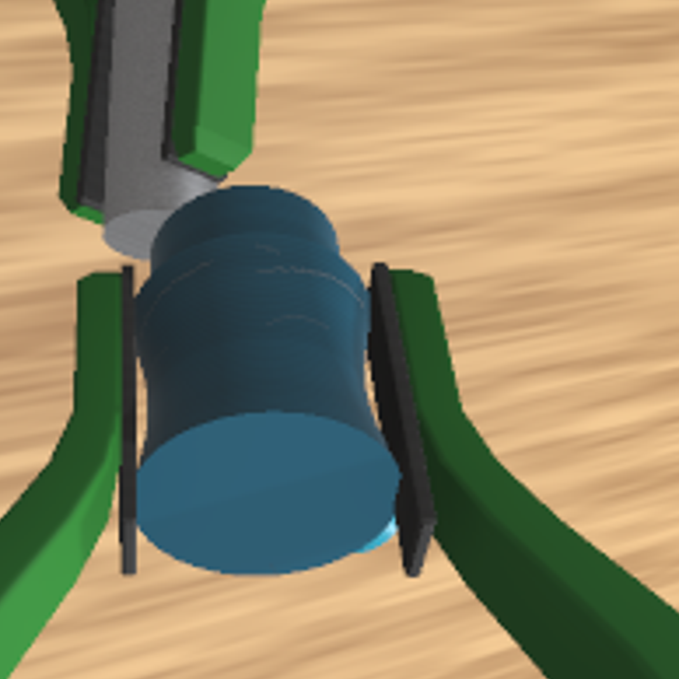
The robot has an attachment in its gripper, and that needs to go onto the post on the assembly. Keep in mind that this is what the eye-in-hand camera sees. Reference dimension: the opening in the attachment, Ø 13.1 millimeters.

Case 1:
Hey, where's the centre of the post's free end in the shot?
[160, 236]

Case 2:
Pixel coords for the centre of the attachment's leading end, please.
[243, 255]

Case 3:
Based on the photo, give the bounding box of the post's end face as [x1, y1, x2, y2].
[102, 209, 218, 261]

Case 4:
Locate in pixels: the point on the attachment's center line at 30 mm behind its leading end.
[264, 492]

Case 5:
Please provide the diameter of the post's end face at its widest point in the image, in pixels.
116 px

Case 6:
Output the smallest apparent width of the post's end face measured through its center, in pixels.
52 px

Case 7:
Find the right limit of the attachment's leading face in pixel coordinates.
[337, 253]

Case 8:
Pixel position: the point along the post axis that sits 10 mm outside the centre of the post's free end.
[156, 324]

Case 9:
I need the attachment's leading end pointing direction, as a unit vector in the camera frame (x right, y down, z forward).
[0.03, -0.74, 0.67]

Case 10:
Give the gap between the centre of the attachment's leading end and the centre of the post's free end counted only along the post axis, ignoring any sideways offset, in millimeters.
3.5 mm

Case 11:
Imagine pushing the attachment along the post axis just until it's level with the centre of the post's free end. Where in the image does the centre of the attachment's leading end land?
[243, 224]

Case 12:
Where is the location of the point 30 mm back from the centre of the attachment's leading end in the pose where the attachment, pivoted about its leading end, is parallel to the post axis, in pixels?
[239, 546]

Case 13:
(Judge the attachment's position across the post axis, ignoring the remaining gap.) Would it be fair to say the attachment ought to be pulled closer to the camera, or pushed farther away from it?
pushed

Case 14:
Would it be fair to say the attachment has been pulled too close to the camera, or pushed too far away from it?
pulled

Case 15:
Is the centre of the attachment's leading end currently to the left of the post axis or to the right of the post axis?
right

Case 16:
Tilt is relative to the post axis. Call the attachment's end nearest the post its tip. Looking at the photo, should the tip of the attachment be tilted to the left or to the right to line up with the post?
To the right.

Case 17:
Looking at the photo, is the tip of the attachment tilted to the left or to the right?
To the left.

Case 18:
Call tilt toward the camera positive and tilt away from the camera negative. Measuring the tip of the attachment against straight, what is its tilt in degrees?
-21.6°

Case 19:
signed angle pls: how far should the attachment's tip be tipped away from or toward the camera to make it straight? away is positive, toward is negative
-21.6°
